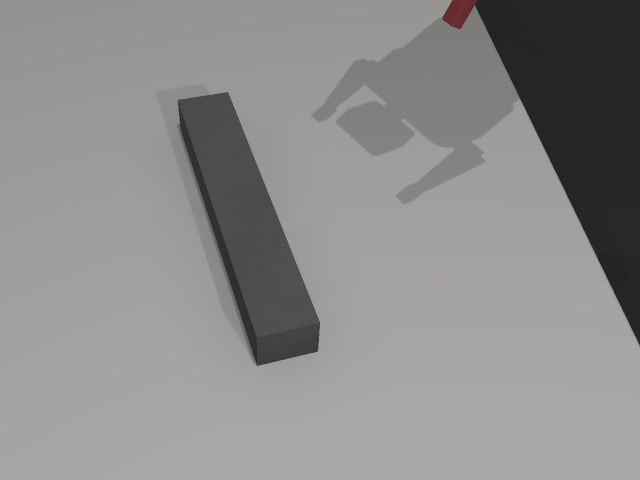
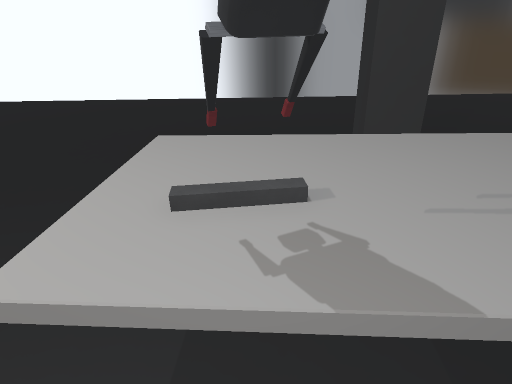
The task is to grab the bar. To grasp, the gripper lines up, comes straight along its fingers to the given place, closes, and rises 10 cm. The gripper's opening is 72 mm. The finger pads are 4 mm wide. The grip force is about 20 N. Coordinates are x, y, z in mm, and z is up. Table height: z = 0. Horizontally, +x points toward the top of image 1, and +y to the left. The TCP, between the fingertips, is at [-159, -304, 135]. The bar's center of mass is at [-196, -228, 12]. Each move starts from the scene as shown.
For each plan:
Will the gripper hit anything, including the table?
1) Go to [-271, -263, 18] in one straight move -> Yes
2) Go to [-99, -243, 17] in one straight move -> No
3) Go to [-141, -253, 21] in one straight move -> No
